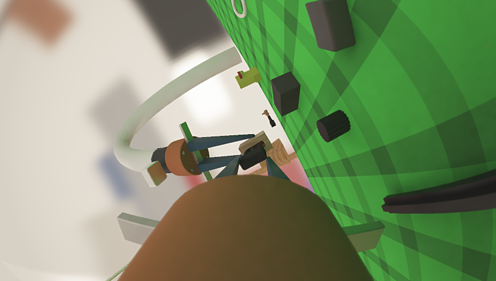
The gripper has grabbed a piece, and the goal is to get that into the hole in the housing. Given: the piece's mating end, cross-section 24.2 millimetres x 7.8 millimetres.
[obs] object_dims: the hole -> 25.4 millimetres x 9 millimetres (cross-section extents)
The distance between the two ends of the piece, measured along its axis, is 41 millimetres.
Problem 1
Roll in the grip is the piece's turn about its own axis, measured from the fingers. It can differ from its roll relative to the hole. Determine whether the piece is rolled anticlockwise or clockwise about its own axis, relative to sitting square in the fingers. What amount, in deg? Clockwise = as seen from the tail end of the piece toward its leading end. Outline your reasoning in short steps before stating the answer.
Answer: Across its leading end, its midline runs from (246, 154) to (261, 145)
Square in the fingers, that would run from (244, 149) to (262, 150)
So it's rolled about 32° anticlockwise
Answer: 32° anticlockwise
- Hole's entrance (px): (255, 148)
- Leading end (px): (253, 150)
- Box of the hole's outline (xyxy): [245, 140, 266, 156]
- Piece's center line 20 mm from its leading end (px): (253, 154)
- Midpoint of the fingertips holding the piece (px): (253, 158)
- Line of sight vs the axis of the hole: 14°
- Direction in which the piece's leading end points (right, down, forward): [0.06, -0.21, 0.98]
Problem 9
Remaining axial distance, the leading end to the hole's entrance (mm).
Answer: Can't tell exactly when looking along the axis: probably 0 to 13 mm. A side view would settle it.
